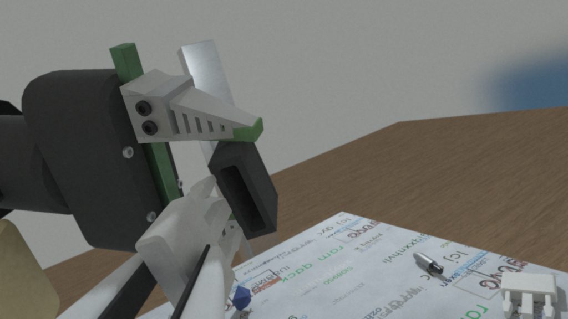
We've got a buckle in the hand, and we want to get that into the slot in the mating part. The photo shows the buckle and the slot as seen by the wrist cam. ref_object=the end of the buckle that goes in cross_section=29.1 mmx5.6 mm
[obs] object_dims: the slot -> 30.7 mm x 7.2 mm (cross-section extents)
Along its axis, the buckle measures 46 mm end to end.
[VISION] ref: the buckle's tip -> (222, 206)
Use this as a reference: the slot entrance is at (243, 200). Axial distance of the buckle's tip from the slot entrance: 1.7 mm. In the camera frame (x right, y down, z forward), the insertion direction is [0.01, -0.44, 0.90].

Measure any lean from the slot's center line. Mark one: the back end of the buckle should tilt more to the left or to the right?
right
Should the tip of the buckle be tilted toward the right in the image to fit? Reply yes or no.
no
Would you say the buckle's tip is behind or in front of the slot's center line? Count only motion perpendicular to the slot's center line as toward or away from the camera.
behind
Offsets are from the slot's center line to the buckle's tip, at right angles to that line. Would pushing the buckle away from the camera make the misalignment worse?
Yes
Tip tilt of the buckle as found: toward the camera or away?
As found, the tip is tilted 4° away from the camera.
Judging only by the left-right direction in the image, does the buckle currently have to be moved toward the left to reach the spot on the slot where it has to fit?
No
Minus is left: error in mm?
-7.3 mm
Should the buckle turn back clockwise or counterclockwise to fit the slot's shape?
clockwise
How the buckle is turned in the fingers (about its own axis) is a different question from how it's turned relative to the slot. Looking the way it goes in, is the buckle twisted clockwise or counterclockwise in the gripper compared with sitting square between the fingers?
It's twisted counterclockwise in the gripper.
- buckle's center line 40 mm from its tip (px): (184, 277)
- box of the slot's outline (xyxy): [217, 164, 267, 233]
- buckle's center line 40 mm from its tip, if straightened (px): (198, 287)
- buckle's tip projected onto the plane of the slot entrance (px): (223, 203)
